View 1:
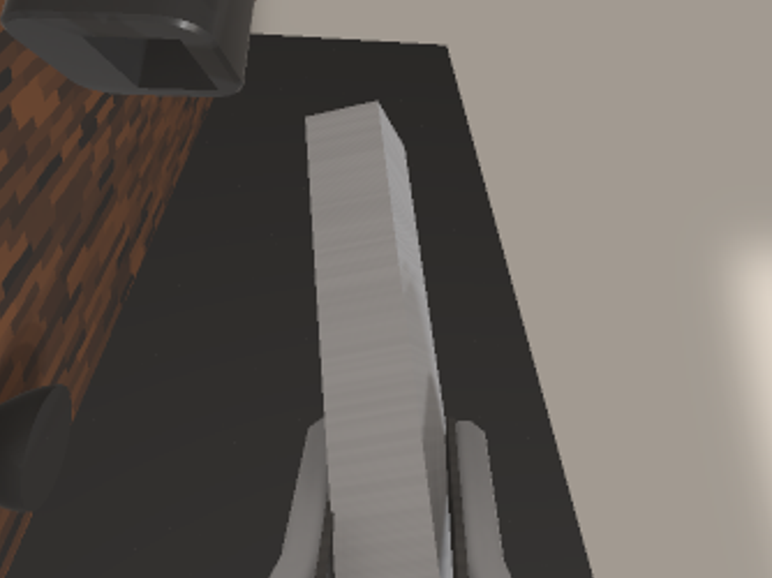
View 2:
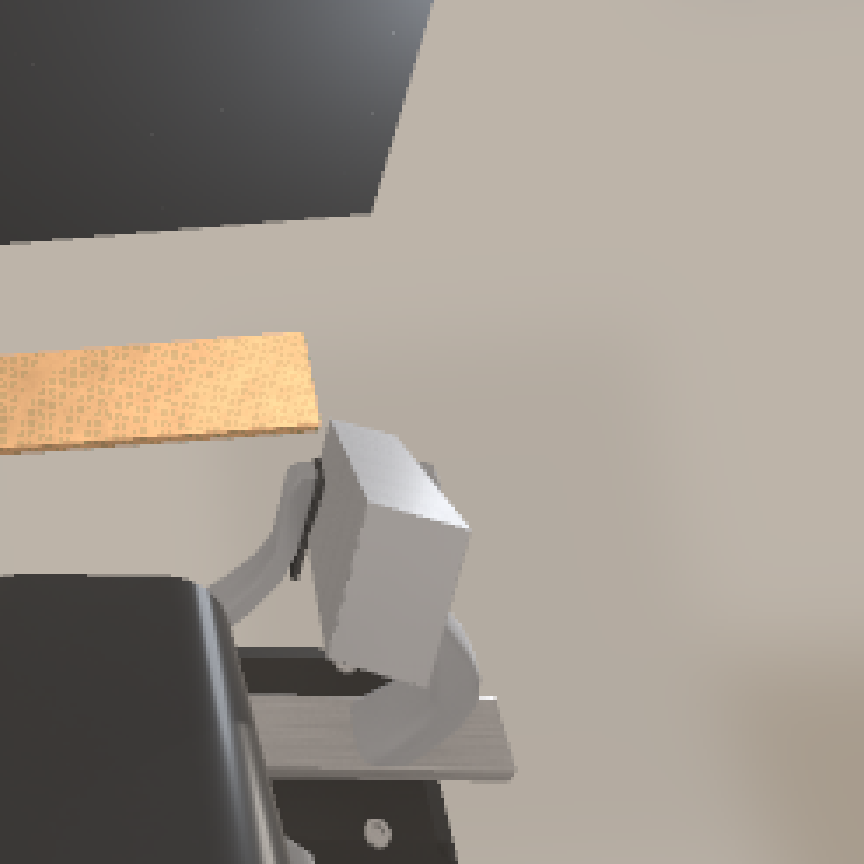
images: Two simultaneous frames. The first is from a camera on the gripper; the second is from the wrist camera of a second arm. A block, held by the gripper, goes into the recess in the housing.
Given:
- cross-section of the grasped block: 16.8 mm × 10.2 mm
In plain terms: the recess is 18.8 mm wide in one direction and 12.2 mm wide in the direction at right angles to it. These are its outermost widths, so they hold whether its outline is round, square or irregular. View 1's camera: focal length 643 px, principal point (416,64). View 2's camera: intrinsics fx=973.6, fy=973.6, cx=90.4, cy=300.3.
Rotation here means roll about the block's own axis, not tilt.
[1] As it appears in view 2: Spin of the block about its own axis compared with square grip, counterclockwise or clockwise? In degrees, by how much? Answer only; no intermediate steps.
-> 13 degrees clockwise
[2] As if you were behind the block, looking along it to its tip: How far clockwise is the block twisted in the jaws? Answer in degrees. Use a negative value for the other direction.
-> -13
